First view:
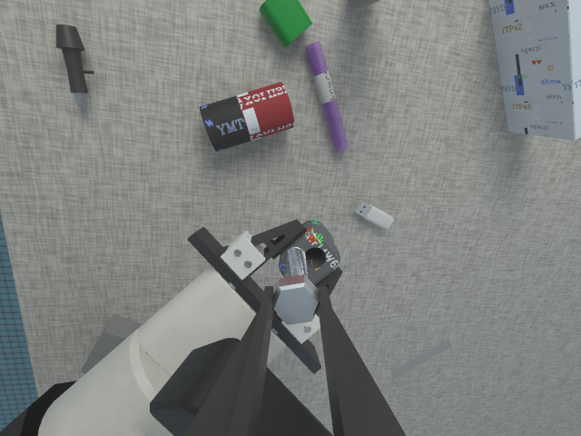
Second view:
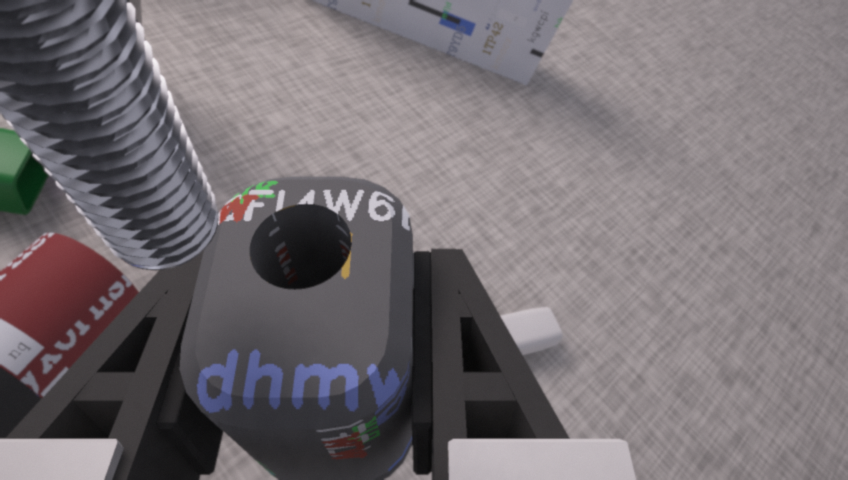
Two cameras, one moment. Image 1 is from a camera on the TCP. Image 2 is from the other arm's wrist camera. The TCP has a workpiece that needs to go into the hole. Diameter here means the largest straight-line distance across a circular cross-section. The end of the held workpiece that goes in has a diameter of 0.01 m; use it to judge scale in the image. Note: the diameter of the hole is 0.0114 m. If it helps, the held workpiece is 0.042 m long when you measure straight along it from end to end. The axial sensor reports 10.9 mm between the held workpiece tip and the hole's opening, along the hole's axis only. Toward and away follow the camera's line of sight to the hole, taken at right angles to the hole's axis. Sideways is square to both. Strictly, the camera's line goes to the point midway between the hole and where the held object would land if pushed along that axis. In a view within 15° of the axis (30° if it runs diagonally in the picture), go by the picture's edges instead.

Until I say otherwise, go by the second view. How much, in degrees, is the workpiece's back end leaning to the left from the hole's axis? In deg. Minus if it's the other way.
-2

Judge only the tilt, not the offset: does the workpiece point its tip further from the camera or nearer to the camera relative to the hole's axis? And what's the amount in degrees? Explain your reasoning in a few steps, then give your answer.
If it were straight, the workpiece would be seen about 41° from end-on
It's seen about 36° from end-on
Its back end leans 41 - 36 = 5° nearer to the camera, so its tip points further from the camera
=> Further, 5 degrees

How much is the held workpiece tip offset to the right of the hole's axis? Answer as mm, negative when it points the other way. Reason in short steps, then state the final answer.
Tip at [165, 225], hole at [300, 244]
Gap along the axis ≈ 10.9 mm
Pushed straight in, it lands at [203, 281]
Its miss has a component of 104.3 px to the left
Scale that way ≈ 9.43 px/mm
Offset = 104.3 / 9.43 = 11.1 mm
=> -11.1
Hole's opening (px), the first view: [315, 257]
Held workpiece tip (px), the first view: [295, 256]
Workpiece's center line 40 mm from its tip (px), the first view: [295, 302]
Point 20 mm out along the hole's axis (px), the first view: [317, 272]
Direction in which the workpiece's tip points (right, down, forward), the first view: [0.01, -0.29, 0.96]
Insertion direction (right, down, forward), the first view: [0.02, -0.19, 0.98]
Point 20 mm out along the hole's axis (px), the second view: [258, 115]
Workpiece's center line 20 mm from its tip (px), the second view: [65, 58]
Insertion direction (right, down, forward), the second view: [0.00, 0.54, 0.84]
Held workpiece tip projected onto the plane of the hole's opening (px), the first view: [295, 249]

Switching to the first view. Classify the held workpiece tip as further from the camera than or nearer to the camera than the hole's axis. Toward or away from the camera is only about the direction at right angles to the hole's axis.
Nearer
